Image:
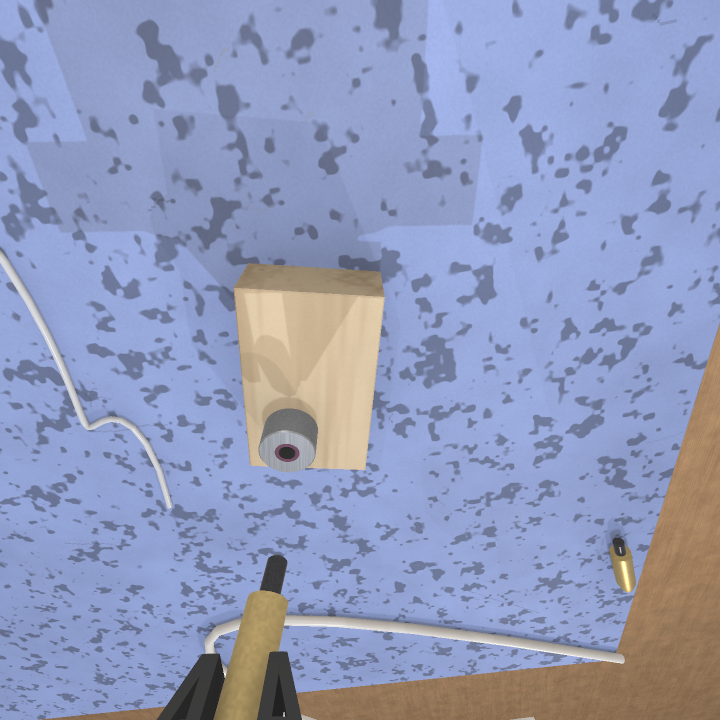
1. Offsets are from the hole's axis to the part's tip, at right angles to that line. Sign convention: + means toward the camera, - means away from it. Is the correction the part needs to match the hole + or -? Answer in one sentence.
The correction is +.
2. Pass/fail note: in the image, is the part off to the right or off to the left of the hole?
Off to the right
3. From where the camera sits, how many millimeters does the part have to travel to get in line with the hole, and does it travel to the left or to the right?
3 mm, to the left
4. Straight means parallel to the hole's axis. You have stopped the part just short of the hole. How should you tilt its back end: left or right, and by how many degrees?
Right, 5°
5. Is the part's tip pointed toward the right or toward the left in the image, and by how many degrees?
Toward the right, 5°
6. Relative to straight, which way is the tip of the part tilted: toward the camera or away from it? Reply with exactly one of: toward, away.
toward
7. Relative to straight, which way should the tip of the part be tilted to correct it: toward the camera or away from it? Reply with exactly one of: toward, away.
away
